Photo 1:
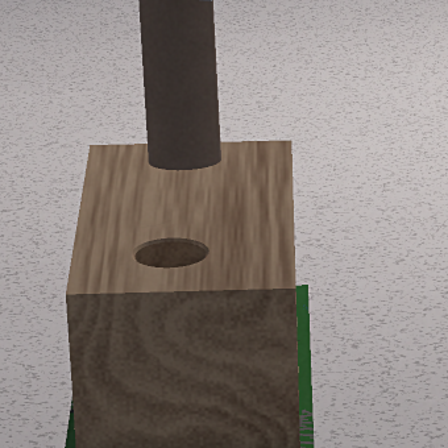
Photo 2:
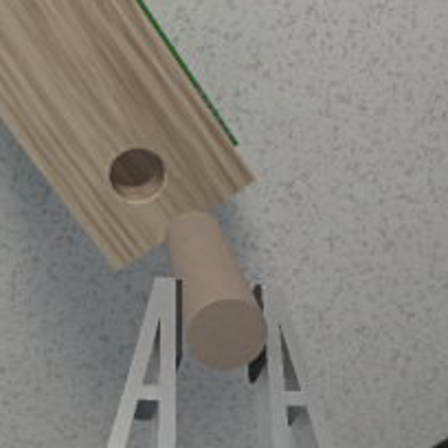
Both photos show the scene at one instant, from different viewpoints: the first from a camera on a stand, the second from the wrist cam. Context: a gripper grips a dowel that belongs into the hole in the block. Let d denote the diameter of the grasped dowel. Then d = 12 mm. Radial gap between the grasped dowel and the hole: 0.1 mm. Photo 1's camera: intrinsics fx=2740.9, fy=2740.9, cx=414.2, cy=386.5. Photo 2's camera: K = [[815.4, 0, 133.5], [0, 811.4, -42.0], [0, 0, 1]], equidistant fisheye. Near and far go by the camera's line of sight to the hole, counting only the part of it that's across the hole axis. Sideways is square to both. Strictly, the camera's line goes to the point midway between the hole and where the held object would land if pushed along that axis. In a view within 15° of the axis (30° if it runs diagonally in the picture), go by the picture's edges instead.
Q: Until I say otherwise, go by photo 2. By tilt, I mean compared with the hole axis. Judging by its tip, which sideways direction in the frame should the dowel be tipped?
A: Left
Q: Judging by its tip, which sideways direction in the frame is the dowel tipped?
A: Right
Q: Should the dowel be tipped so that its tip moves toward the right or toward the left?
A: Its tip should move toward the left.
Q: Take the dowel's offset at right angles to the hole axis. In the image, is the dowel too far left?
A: No
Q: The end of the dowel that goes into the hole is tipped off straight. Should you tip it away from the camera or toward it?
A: toward
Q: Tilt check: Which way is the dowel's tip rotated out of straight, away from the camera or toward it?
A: The tip is rotated 6° away from the camera.
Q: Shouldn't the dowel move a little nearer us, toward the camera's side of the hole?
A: Yes
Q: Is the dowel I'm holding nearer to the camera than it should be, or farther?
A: It's farther than it should be.
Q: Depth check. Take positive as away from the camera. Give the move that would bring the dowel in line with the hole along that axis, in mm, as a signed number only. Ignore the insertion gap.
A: -9.6
